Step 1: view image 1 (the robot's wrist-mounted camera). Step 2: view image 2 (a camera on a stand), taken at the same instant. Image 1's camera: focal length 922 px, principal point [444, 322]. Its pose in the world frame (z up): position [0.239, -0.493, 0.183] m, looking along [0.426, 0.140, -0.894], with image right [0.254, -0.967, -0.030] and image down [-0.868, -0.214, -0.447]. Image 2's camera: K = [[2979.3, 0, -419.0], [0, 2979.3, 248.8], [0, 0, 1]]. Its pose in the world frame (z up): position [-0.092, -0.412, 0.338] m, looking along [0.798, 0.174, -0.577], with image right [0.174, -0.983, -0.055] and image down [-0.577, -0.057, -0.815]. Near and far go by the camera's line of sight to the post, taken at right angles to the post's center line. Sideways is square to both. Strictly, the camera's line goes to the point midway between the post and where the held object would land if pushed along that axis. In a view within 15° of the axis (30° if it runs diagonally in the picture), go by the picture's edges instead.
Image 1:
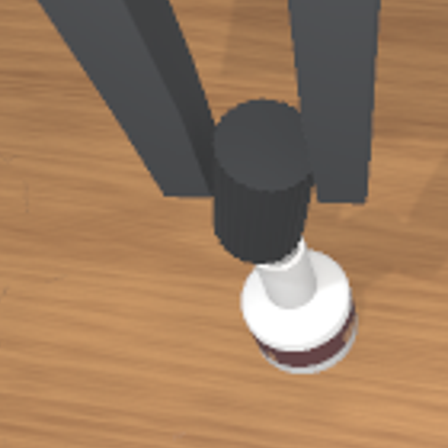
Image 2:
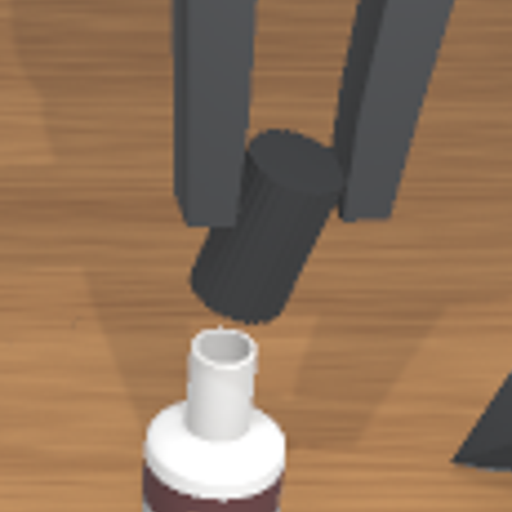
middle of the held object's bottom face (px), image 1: [259, 223]
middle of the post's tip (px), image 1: [277, 246]
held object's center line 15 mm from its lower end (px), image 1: [263, 184]
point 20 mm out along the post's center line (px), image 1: [255, 188]
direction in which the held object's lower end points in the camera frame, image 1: [-0.23, 0.34, 0.91]
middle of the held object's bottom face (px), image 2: [236, 291]
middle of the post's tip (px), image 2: [224, 346]
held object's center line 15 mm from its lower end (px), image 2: [268, 223]
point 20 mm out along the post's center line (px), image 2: [232, 251]
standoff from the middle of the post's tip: 14.8 mm
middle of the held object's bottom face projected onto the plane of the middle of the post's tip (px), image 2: [230, 361]
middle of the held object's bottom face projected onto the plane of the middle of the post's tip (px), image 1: [274, 264]

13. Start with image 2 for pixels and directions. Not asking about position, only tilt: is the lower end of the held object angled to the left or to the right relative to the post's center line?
left

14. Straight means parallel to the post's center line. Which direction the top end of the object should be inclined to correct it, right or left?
It should be inclined to the left.

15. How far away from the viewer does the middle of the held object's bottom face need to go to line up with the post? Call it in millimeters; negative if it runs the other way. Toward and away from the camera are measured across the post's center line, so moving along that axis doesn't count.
4.0

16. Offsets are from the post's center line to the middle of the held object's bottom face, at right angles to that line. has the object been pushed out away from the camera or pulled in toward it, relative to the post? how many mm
pulled in toward the camera, 4.0 mm

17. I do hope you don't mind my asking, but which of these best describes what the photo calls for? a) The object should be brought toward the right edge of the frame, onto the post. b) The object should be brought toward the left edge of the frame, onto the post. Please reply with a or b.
b

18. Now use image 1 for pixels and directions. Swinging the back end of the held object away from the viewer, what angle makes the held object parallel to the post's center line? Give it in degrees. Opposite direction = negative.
11
